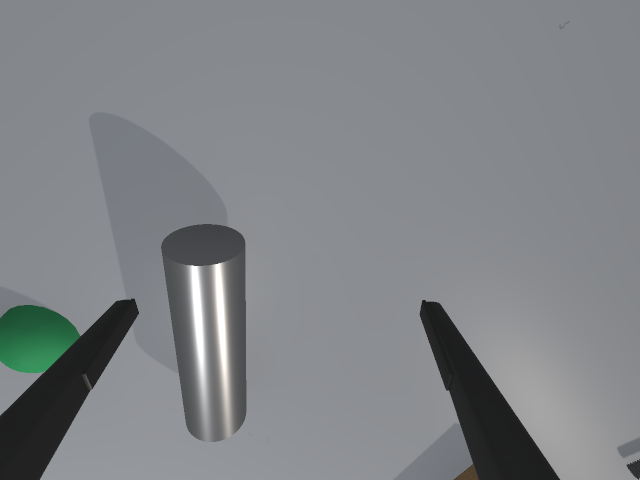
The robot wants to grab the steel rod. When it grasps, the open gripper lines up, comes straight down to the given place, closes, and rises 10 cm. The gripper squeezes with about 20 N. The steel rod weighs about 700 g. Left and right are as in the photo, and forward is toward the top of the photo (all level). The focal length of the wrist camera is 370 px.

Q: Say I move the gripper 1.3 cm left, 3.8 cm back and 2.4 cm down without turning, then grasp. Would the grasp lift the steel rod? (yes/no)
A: no

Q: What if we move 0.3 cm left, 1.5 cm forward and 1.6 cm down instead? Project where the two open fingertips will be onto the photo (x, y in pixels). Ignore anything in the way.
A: (137, 232) and (404, 234)

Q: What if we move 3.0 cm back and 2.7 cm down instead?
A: (185, 320) and (393, 321)

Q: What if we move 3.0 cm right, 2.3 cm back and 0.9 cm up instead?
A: (246, 387) and (519, 388)
